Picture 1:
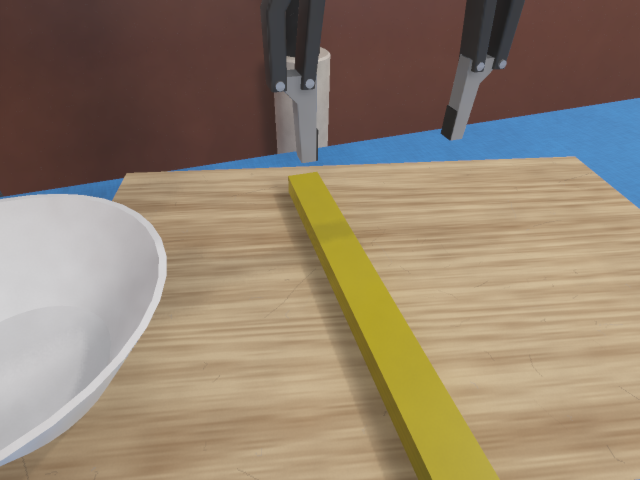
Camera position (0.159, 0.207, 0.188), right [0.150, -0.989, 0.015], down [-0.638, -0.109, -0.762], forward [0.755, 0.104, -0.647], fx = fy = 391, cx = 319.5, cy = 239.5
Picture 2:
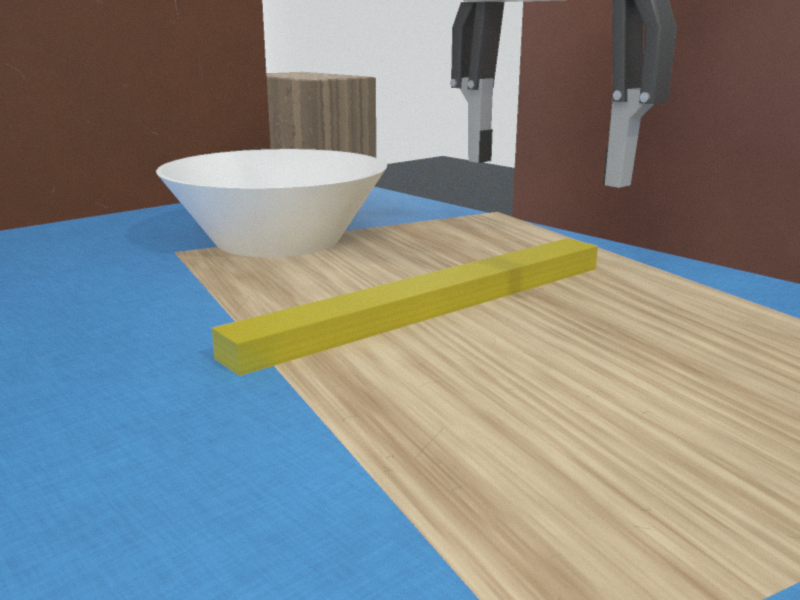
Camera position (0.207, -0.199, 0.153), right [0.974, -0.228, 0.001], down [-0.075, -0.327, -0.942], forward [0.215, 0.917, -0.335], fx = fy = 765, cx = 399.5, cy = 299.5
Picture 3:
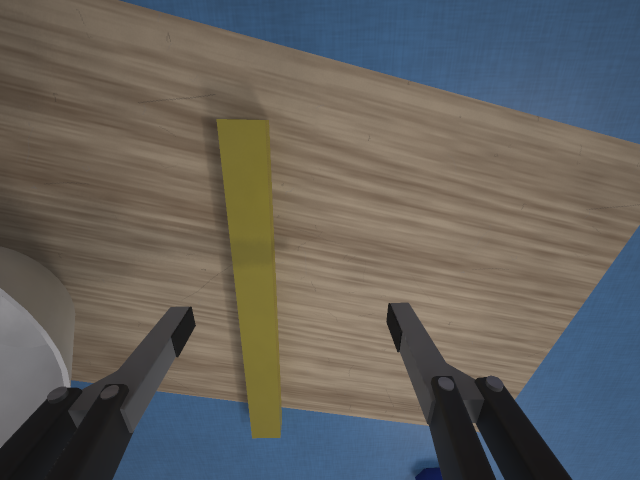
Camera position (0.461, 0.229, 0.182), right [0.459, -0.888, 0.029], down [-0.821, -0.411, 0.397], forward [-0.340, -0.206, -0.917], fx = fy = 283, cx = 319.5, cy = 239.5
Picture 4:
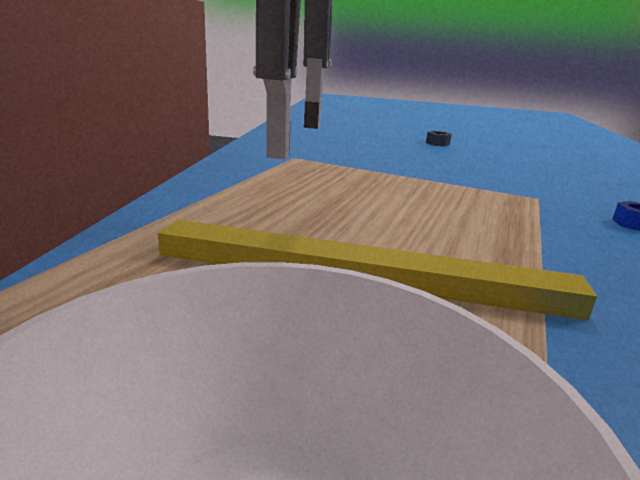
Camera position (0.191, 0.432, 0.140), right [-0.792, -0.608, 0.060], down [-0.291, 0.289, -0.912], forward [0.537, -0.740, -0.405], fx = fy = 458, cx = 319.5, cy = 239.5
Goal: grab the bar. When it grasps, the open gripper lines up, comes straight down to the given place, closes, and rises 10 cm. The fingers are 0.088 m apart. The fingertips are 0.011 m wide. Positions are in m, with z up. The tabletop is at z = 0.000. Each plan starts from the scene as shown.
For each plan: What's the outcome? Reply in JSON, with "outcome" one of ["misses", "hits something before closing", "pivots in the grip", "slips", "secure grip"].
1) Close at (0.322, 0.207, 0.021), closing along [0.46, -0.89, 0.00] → {"outcome": "misses"}
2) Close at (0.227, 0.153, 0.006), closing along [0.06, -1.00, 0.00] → {"outcome": "pivots in the grip"}
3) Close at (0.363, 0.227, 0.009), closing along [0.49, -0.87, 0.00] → {"outcome": "secure grip"}
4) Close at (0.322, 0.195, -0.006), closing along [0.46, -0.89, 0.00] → {"outcome": "hits something before closing"}
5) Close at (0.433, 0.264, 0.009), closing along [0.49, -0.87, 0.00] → {"outcome": "secure grip"}
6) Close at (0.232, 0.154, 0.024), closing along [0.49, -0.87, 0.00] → {"outcome": "misses"}
